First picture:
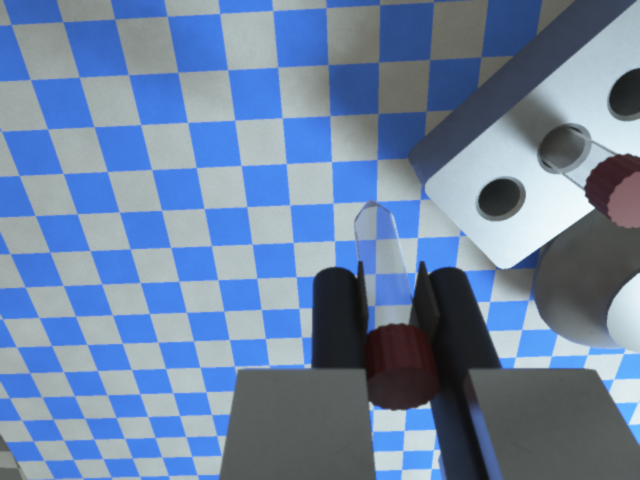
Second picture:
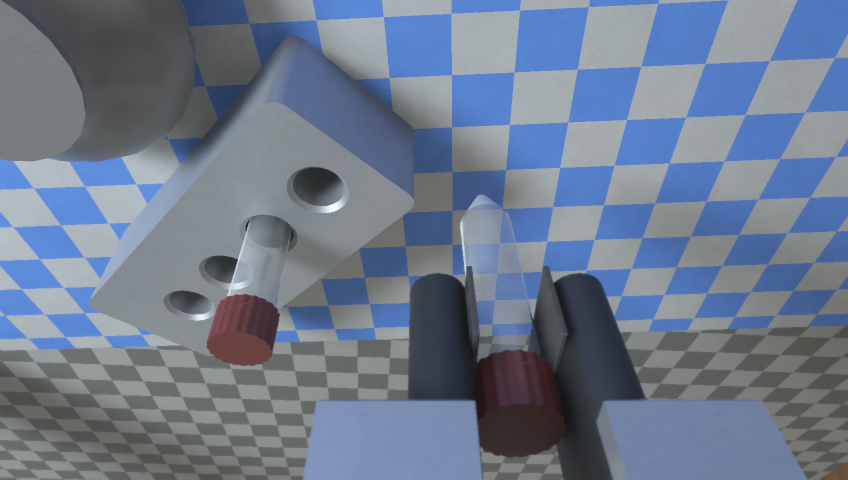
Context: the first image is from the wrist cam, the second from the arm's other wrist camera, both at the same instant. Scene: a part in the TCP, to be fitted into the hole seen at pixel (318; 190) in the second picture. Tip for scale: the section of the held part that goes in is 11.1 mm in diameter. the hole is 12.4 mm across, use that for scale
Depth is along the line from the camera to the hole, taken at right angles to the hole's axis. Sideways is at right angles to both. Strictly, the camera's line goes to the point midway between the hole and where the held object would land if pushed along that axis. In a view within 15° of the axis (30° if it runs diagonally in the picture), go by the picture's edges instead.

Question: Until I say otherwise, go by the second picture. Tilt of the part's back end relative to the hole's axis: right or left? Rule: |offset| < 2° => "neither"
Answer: neither
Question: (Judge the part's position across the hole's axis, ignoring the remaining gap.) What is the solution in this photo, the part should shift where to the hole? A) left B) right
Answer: A
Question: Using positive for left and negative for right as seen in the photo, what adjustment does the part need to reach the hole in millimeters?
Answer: +38.7 mm
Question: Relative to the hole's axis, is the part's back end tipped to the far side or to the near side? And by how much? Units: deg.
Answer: 8.7° to the near side
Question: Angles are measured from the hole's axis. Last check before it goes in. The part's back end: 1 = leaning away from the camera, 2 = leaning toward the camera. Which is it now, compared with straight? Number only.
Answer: 2
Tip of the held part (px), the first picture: (370, 203)
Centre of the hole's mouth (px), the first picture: (500, 199)
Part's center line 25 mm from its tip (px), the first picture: (380, 259)
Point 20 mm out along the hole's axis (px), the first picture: (527, 231)
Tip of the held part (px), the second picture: (481, 199)
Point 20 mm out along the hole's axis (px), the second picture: (306, 253)
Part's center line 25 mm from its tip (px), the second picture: (492, 269)
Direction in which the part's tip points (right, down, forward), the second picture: [0.00, -0.61, 0.79]
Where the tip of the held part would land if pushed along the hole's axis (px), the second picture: (480, 190)
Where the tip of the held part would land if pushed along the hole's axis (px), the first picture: (369, 199)
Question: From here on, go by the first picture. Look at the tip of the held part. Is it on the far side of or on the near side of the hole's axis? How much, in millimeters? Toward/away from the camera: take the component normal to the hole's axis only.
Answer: 20.8 mm to the near side
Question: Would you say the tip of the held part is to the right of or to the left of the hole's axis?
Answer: Left
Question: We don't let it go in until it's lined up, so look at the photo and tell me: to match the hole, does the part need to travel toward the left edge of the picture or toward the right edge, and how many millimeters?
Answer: Toward the right edge, 32.7 mm
